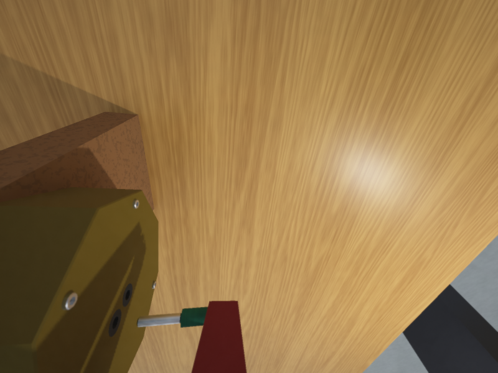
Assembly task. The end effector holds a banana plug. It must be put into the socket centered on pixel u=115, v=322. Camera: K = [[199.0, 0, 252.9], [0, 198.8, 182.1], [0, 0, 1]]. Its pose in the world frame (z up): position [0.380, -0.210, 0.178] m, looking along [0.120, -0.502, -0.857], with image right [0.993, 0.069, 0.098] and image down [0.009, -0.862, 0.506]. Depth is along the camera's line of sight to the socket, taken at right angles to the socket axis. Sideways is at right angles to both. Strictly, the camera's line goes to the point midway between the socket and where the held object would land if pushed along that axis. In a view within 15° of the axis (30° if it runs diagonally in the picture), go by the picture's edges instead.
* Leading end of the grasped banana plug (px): (137, 321)
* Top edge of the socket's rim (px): (117, 316)
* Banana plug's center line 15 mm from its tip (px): (174, 318)
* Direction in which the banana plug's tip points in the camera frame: [-0.98, -0.04, -0.19]
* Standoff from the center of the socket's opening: 7.0 mm
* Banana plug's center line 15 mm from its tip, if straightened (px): (174, 319)
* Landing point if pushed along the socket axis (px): (120, 322)
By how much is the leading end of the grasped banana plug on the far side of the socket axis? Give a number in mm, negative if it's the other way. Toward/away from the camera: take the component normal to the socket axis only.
5.0
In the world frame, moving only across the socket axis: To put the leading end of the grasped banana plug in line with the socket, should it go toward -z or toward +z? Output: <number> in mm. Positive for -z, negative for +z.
-2.1
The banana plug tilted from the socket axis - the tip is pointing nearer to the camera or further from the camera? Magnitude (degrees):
2.0° nearer
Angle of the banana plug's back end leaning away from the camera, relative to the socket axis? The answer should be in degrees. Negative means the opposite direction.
2.0
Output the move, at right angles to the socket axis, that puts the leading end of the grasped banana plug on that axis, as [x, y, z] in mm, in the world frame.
[0.2, 4.5, 2.1]
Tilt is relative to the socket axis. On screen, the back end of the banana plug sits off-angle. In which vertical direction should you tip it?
Down
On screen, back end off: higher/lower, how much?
Higher, 1.9°
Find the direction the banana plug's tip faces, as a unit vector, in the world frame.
[-1.00, 0.06, 0.05]
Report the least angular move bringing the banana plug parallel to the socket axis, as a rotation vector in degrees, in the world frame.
[0, -3, 1]
